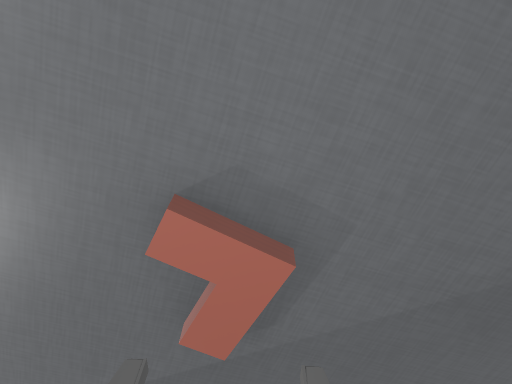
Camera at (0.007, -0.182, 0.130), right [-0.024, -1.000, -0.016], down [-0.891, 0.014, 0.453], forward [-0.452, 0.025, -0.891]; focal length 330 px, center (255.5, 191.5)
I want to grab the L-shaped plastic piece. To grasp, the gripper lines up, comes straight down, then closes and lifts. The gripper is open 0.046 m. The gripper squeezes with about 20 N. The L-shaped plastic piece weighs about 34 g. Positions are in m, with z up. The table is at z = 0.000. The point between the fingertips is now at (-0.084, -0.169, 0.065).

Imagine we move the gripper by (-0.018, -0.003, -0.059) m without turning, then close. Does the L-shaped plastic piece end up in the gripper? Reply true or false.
true
